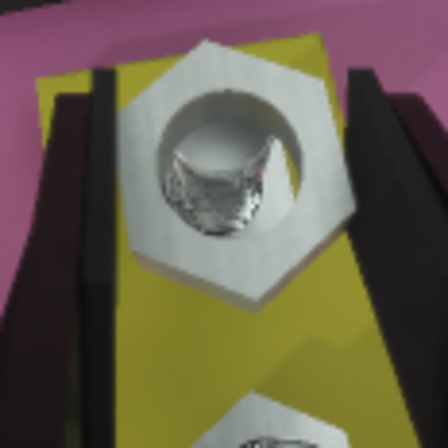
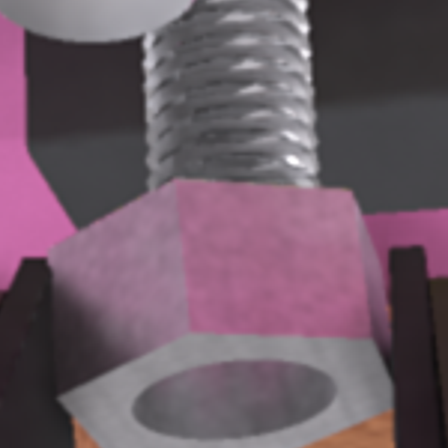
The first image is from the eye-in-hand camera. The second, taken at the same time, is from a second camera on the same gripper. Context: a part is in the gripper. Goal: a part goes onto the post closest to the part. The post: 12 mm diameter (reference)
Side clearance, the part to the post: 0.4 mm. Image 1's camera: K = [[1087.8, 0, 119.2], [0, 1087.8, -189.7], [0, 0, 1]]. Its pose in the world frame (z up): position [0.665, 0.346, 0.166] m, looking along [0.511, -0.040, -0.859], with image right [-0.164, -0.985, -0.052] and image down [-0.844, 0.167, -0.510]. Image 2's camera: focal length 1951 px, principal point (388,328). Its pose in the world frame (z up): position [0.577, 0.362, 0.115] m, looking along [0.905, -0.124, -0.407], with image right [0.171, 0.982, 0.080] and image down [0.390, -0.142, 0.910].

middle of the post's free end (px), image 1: (218,114)
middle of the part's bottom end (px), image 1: (231,187)
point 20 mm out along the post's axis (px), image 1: (224,51)
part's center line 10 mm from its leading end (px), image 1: (229,162)
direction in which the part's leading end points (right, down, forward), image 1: [0.10, 0.51, 0.85]
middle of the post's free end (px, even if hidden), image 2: (238,264)
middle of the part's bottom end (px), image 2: (219,254)
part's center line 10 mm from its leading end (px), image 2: (234,398)
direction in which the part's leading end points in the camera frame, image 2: [-0.13, -0.91, 0.40]
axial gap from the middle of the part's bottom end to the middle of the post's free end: 3.0 mm
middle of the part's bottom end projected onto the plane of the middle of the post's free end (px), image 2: (217,213)
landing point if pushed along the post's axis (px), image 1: (230,193)
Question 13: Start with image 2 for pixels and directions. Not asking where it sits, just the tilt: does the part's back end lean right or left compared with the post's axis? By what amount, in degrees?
right, 3 degrees
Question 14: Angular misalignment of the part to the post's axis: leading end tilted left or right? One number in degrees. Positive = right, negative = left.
-3
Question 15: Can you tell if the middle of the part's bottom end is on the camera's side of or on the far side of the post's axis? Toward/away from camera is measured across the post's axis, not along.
camera's side
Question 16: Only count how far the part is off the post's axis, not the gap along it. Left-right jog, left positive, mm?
-1.2 mm
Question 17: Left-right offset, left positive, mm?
1.2 mm
